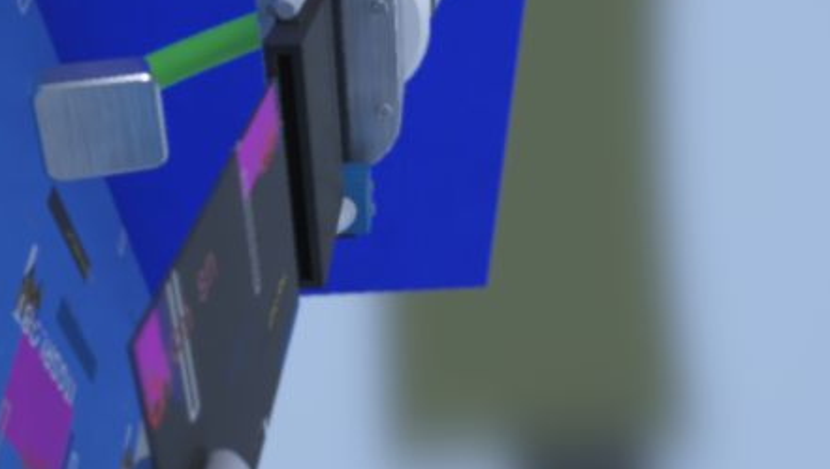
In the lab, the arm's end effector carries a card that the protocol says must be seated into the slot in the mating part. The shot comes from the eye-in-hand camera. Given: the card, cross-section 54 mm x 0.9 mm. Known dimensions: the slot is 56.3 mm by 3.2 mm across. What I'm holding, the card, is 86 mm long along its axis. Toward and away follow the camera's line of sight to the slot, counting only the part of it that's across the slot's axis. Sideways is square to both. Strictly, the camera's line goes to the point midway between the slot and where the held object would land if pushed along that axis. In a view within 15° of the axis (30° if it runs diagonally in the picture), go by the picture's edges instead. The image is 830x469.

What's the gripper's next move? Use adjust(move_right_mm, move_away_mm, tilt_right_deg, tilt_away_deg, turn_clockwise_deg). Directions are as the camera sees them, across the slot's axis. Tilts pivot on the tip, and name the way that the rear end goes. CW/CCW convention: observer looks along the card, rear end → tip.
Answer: adjust(0.1, 0.5, 0, 0, 0)
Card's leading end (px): [286, 197]
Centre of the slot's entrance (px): [295, 175]
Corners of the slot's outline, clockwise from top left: [275, 55], [291, 55], [312, 280], [298, 281]
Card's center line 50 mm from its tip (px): [235, 343]
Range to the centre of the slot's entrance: 19.0 cm
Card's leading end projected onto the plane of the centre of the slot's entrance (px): [295, 173]
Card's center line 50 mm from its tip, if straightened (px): [235, 344]
